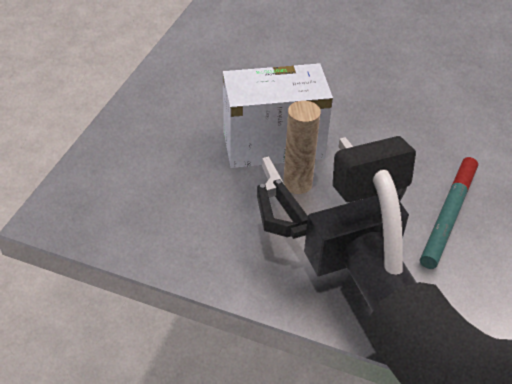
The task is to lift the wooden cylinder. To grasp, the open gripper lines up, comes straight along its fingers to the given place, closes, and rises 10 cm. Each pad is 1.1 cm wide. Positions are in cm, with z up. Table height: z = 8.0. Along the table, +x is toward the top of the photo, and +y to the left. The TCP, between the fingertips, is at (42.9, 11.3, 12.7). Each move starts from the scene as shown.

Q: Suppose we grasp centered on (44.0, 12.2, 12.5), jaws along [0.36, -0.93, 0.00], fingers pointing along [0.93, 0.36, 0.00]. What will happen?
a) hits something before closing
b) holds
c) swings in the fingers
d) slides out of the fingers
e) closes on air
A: b

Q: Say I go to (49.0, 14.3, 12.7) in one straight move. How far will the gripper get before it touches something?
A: About 2.8 cm
